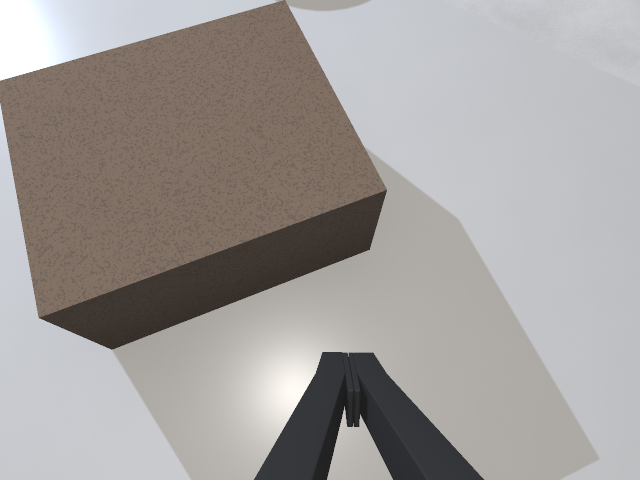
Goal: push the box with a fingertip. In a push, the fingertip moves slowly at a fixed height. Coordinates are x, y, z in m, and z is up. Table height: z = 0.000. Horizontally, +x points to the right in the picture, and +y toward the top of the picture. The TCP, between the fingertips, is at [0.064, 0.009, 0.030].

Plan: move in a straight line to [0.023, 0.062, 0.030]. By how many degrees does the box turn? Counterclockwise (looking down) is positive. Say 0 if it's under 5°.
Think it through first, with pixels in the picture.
The push goes from [347, 367] to [231, 216].
In the picture, it goes mostly up.
The center of mass is at [199, 173]. Projected to the push's height, it's at [196, 167].
The push's line passes through the center of mass.
Pushing up, through the center of mass, slides it with almost no turn.
Answer: 0
